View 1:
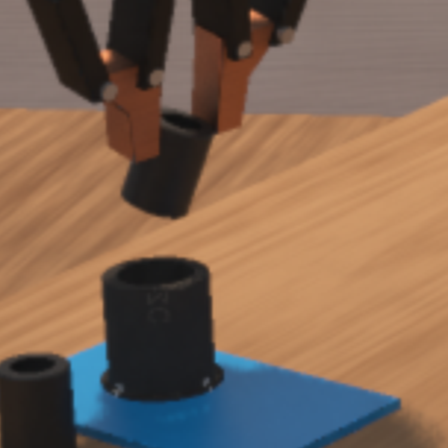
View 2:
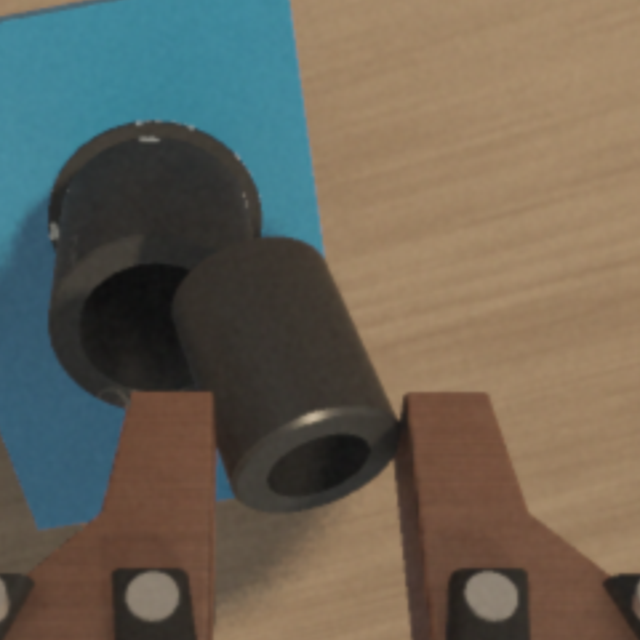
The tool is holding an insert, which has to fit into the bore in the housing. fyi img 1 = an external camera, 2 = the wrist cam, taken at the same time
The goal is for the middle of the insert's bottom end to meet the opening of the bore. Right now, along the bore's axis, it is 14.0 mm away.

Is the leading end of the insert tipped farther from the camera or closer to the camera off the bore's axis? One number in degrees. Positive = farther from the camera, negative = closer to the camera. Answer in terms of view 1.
6
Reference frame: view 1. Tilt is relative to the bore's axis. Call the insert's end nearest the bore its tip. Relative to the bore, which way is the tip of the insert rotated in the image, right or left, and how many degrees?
Left, 21 degrees
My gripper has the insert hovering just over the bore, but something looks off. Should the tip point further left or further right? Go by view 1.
Further right.
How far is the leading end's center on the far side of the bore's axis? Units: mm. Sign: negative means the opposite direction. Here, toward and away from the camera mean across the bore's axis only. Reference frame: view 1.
18.1
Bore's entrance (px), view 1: [155, 272]
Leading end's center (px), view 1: [154, 202]
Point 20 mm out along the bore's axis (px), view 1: [150, 200]
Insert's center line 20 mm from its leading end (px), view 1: [176, 136]
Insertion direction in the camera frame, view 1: [0.07, 0.98, 0.20]
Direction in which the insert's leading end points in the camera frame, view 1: [-0.28, 0.91, 0.29]
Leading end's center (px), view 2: [250, 295]
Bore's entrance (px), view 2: [156, 330]
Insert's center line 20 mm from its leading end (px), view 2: [305, 432]
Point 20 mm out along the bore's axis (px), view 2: [157, 424]
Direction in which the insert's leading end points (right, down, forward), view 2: [-0.29, -0.80, 0.53]
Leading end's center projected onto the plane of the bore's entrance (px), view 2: [243, 235]
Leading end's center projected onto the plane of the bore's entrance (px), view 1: [157, 251]
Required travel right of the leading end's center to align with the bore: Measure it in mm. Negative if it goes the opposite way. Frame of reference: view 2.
-12.0
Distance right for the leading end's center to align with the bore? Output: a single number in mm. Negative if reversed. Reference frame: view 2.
-12.0
